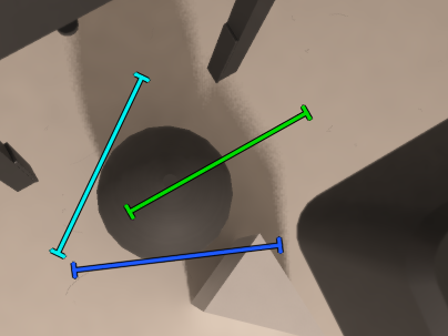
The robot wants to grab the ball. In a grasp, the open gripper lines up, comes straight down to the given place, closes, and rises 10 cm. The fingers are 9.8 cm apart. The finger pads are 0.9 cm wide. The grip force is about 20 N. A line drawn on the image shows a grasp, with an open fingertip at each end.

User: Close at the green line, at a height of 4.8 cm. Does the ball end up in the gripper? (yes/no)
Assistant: no
